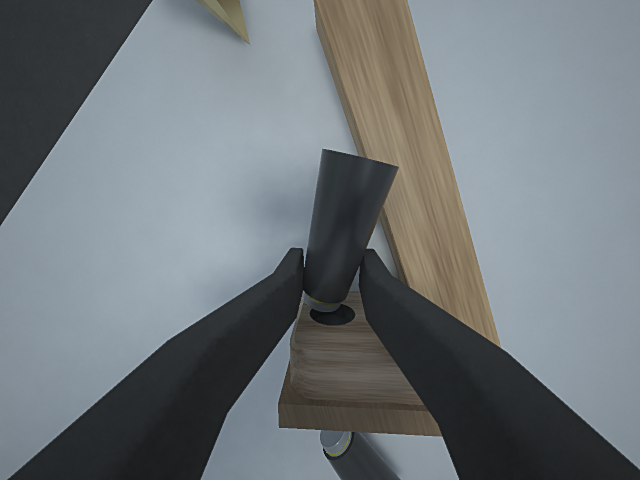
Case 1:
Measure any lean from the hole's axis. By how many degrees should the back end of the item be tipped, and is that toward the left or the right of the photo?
13°, toward the left.
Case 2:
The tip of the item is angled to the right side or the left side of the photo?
It is angled to the left side.
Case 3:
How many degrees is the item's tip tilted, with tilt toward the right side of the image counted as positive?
-13°
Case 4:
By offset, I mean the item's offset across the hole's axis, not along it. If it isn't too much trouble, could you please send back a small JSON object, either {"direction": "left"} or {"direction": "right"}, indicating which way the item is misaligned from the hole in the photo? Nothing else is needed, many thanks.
{"direction": "left"}
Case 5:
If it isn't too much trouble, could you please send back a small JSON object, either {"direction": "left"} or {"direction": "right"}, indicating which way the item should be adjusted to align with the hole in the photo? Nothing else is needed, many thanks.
{"direction": "right"}
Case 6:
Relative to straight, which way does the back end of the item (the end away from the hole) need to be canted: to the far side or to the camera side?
Far side
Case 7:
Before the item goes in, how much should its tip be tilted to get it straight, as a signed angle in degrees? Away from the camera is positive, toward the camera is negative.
-9°
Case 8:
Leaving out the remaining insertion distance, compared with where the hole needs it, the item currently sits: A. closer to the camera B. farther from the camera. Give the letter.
B
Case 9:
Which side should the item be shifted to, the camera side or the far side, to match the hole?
The camera side, 6.6 mm.
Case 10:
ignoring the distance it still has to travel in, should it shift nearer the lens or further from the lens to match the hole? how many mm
nearer the lens, 6.6 mm
